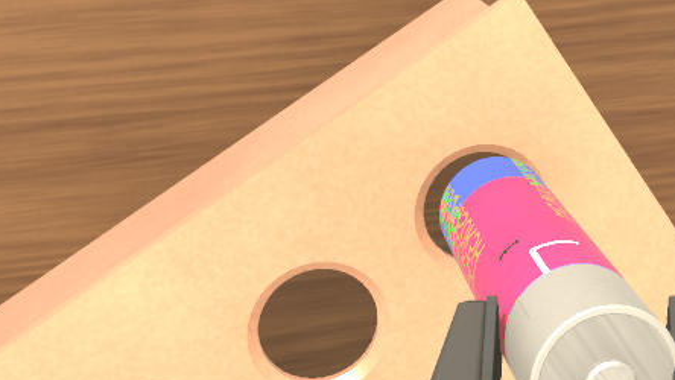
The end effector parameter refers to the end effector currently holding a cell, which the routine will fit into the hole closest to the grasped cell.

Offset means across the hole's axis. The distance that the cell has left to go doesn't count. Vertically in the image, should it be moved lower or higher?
Lower

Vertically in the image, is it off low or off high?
High

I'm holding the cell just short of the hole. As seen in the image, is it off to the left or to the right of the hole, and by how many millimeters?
To the right, 1 mm
